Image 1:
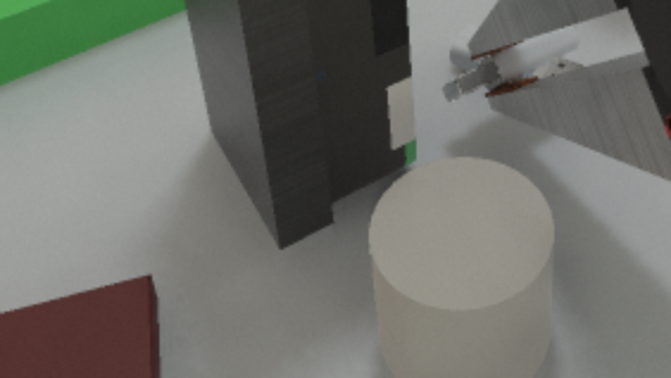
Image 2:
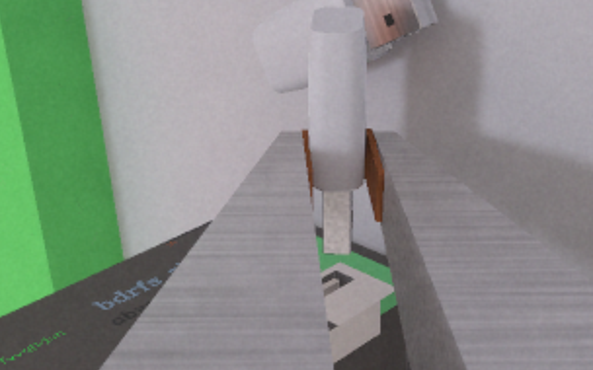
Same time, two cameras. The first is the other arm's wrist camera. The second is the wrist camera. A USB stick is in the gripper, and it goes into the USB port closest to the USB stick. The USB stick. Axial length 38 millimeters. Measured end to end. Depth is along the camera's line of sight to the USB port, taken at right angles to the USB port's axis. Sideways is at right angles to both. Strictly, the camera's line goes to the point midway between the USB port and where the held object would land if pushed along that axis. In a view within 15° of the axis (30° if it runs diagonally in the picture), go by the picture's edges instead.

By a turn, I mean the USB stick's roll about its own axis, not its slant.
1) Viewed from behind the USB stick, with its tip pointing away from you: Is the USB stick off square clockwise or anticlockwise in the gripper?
clockwise
